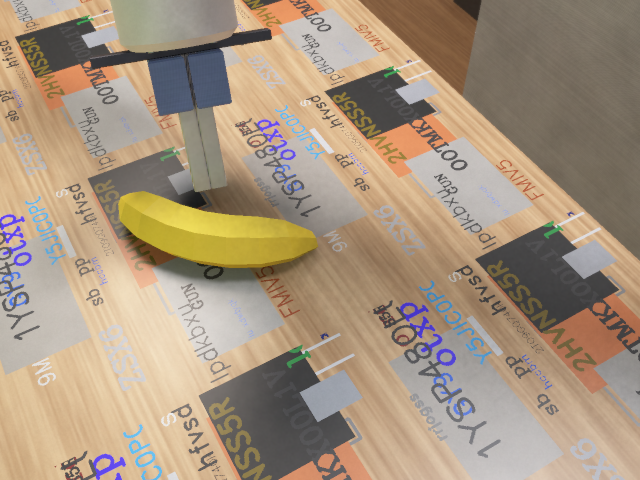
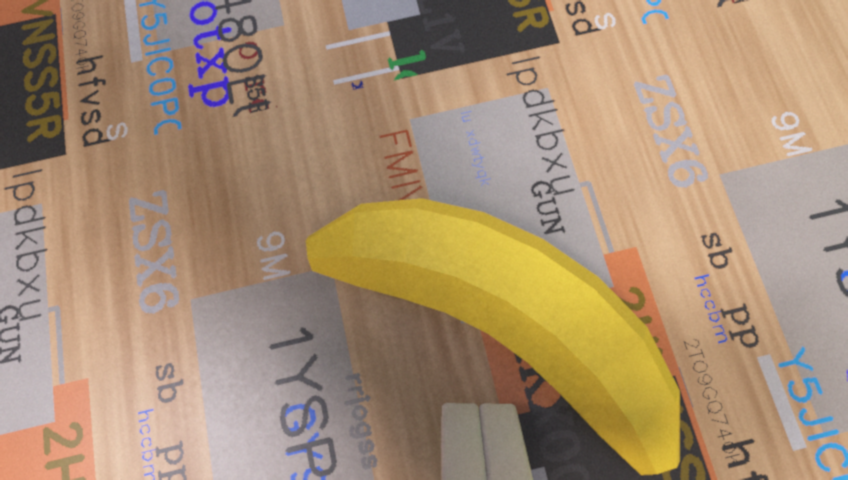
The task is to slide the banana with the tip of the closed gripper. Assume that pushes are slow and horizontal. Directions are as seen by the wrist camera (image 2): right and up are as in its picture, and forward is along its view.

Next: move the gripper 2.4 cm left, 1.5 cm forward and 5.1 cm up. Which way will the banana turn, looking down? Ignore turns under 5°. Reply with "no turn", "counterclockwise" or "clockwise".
clockwise

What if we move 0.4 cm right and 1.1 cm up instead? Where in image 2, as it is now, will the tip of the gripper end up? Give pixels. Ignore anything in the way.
(492, 395)
